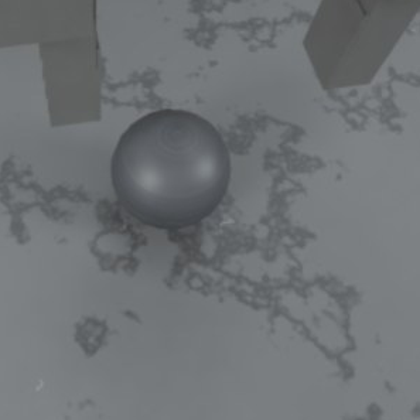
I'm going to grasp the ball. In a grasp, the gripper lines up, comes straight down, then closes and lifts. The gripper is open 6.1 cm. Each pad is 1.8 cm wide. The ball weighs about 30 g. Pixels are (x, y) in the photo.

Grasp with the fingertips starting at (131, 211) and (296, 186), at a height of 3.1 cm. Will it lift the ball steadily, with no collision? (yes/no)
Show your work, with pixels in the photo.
Way in: clear.
The fingers overlap it by 1.2 cm from their tips.
They meet a corner or a slope.
That's too steep for friction to hold.
Answer: no
